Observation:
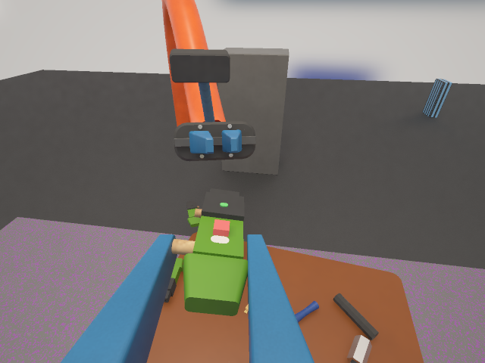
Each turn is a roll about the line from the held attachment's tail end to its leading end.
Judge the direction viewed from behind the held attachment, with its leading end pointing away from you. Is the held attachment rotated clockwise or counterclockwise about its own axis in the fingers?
Clockwise

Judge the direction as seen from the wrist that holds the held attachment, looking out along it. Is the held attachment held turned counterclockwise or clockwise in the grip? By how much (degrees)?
Clockwise, 9.0°

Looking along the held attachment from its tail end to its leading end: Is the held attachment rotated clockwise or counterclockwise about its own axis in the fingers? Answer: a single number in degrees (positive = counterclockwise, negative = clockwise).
-9.0

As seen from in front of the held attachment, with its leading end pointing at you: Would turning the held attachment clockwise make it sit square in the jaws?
Yes
